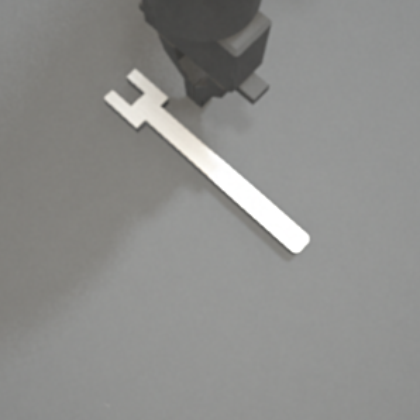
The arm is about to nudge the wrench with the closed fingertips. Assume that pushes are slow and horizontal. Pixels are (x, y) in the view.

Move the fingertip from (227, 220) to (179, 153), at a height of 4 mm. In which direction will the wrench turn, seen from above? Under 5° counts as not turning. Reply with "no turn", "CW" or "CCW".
no turn
